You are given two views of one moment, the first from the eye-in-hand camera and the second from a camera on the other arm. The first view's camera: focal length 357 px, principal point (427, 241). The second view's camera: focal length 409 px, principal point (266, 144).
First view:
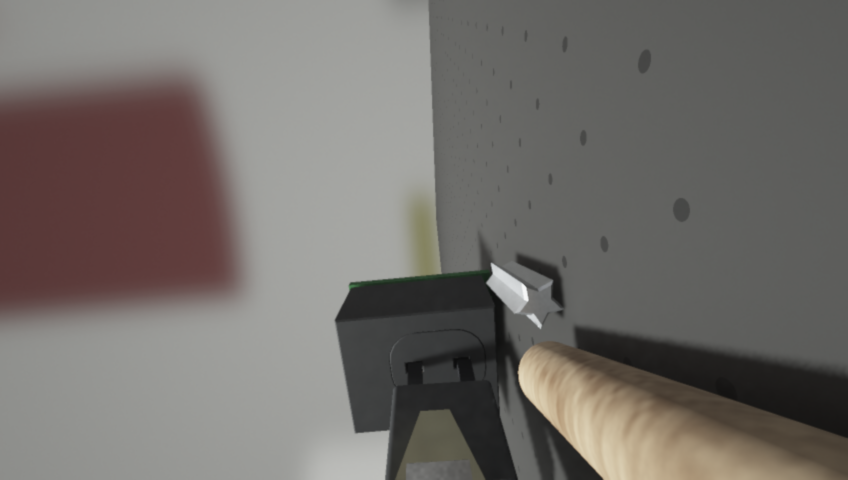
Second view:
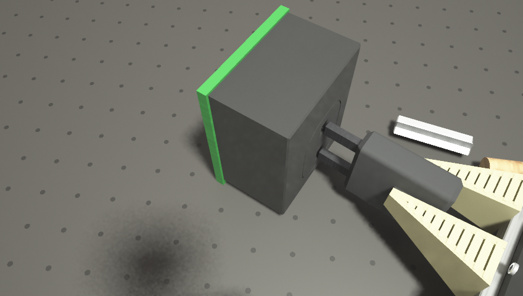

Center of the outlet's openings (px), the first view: (438, 365)
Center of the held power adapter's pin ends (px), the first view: (439, 364)
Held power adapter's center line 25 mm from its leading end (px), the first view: (443, 404)
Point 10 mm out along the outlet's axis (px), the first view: (439, 379)
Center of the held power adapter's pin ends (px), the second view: (322, 140)
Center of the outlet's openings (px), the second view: (321, 140)
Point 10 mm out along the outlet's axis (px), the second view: (339, 149)
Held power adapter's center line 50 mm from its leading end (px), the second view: (414, 194)
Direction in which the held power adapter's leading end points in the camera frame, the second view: [-0.81, -0.50, 0.32]
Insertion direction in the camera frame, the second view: [-0.83, -0.46, 0.30]
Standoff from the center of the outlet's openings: 0 mm
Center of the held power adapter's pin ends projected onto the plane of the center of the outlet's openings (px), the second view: (321, 140)
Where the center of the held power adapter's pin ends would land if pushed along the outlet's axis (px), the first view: (439, 363)
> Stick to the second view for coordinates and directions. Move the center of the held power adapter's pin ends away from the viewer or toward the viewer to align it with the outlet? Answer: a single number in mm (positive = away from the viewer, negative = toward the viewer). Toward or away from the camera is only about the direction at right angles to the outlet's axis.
-1
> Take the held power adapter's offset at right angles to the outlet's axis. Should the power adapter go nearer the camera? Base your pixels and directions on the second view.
Yes
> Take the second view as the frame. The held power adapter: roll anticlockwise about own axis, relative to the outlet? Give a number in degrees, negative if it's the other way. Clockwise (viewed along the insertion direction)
-2
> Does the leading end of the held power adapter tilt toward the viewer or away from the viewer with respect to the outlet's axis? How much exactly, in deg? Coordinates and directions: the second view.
Away, 1°
